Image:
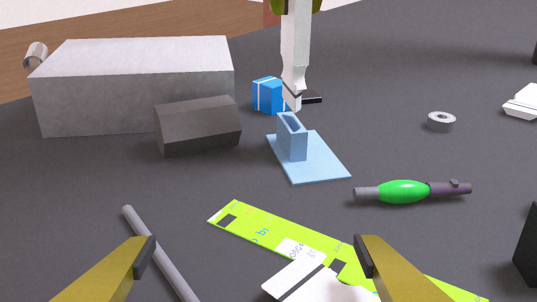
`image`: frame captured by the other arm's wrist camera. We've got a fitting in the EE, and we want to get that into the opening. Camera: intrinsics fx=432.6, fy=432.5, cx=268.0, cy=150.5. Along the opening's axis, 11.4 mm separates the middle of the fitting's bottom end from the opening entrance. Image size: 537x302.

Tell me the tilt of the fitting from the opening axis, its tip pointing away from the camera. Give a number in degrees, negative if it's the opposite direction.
0
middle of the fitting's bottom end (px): (292, 104)
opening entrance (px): (291, 121)
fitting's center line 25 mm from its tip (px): (293, 64)
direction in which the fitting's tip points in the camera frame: [-0.01, 0.88, 0.48]
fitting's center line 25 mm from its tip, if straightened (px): (293, 64)
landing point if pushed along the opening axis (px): (291, 121)
